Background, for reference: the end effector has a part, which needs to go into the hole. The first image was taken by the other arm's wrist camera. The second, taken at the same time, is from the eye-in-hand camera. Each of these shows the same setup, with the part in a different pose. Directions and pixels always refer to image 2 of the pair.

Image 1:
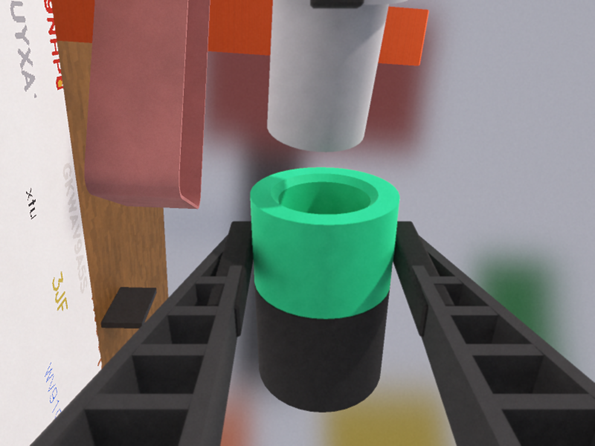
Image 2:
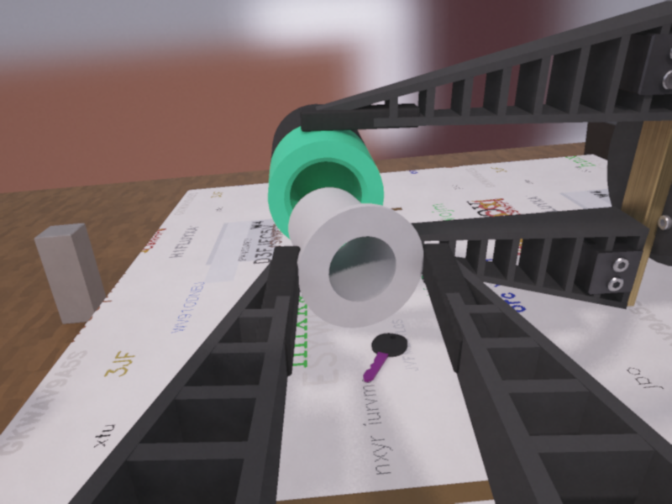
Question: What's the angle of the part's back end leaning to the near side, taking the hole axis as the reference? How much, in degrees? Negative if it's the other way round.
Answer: 3.2
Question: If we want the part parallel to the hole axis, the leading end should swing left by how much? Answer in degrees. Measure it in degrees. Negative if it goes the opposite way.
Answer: -11.6
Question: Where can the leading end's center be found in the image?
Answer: [327, 226]
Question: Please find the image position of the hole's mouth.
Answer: [326, 198]

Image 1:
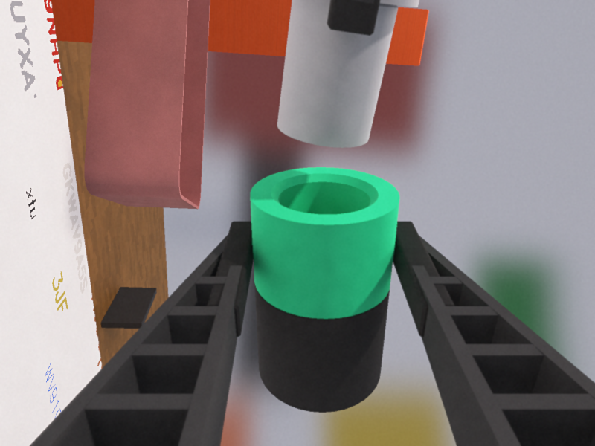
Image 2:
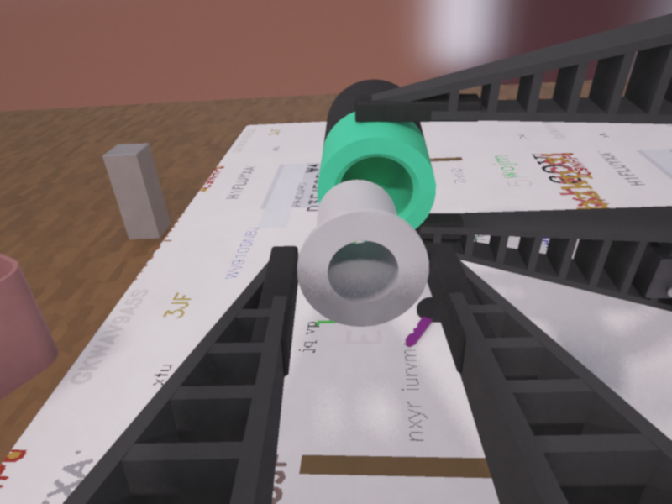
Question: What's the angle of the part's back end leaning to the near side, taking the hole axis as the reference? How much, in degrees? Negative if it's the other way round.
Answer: 7.8
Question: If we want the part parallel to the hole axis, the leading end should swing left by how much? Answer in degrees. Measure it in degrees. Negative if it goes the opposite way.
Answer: -3.3
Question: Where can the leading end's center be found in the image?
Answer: [356, 217]
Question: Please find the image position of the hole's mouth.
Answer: [376, 193]

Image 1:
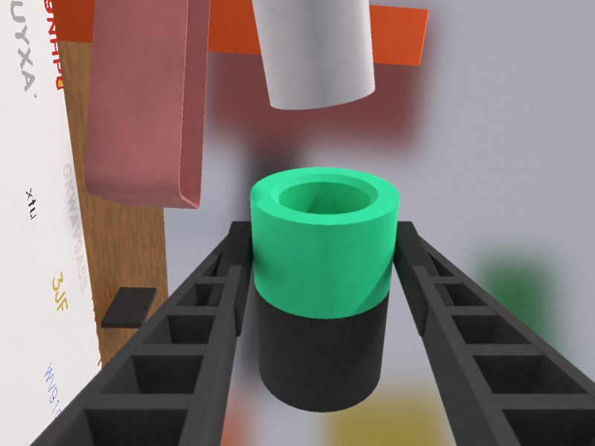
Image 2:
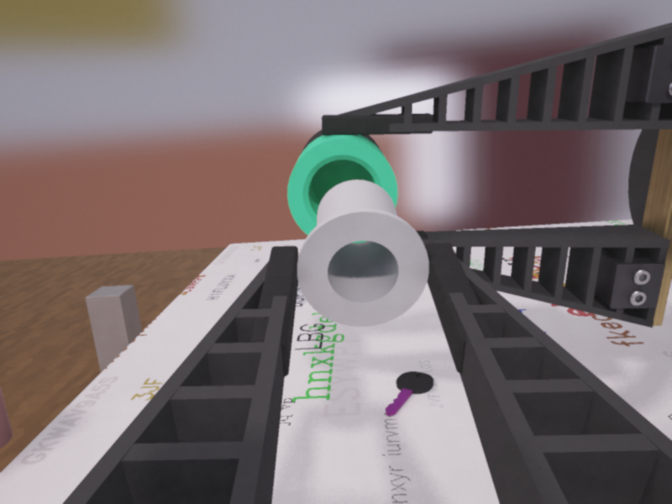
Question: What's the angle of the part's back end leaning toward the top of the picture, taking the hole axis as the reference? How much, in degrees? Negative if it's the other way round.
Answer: -8.7
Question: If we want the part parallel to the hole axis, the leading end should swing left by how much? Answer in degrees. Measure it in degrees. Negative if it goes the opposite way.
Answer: -0.9
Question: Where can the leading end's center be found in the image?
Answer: [356, 217]
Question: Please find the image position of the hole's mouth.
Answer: [342, 195]

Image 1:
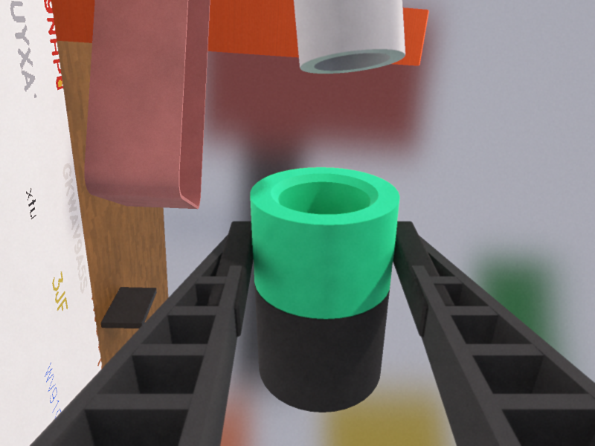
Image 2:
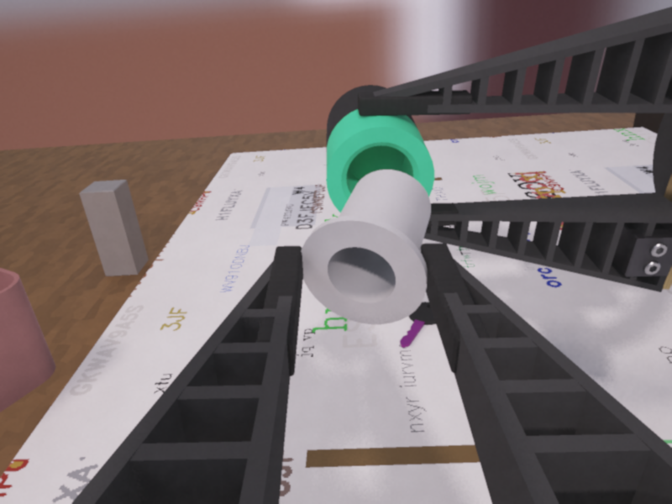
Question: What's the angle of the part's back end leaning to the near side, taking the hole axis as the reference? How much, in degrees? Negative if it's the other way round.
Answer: -1.1
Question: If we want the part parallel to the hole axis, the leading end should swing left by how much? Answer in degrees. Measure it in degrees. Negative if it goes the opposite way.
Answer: 18.9
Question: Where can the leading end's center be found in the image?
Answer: [390, 206]
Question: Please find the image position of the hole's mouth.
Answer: [380, 179]

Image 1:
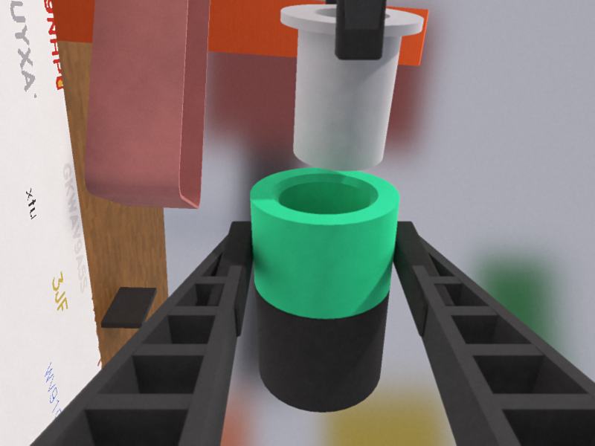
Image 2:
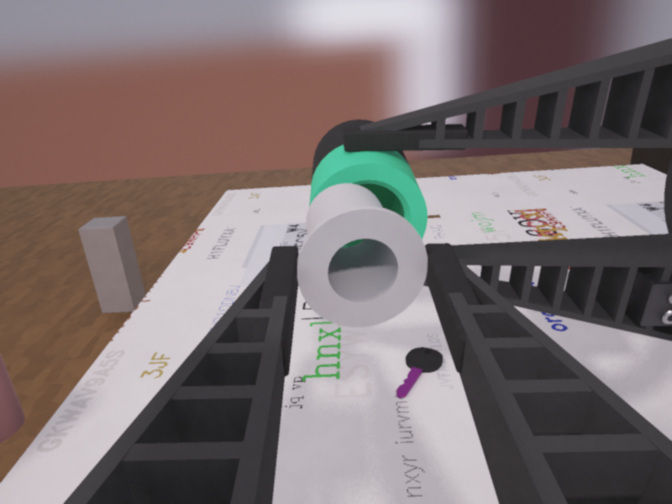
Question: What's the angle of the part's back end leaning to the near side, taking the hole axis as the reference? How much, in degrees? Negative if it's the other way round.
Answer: 1.9
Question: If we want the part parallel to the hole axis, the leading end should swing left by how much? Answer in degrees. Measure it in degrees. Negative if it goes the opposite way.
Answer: -6.2
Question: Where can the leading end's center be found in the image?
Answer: [345, 221]
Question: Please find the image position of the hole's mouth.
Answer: [367, 221]

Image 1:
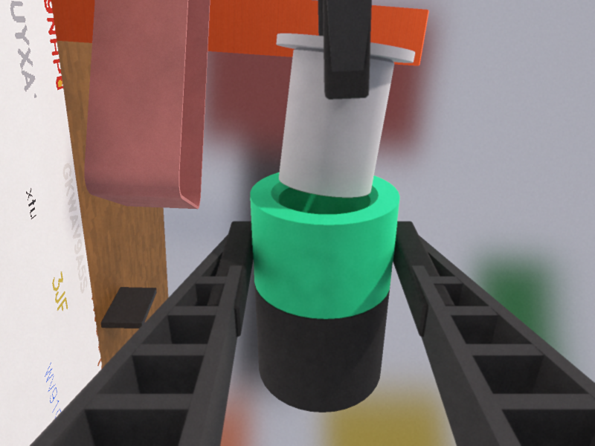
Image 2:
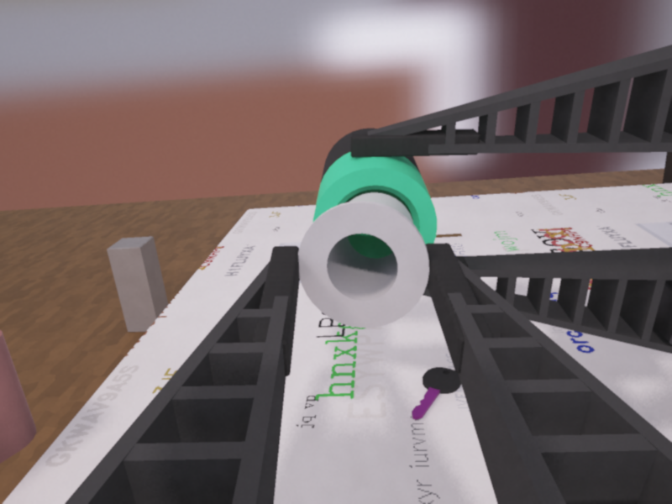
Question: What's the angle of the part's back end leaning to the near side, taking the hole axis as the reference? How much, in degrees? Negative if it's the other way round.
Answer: 7.9
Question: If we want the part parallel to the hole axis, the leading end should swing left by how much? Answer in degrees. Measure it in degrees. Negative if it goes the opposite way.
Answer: 6.6
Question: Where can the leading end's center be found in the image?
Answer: [374, 231]
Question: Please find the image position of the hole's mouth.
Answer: [374, 228]
